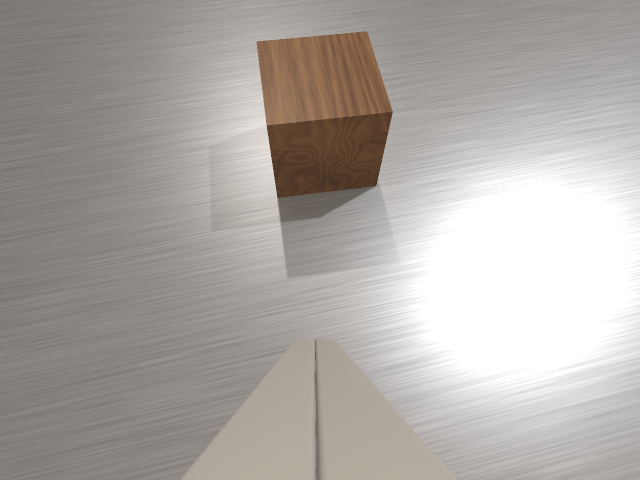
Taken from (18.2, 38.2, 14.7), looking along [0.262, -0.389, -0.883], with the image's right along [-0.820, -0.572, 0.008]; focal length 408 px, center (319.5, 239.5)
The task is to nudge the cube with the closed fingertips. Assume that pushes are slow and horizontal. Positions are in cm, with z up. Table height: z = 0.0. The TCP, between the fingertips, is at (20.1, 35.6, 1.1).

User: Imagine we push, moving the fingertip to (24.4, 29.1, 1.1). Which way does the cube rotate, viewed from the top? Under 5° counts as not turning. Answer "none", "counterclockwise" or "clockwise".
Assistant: none

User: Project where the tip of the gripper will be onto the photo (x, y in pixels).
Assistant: (320, 160)
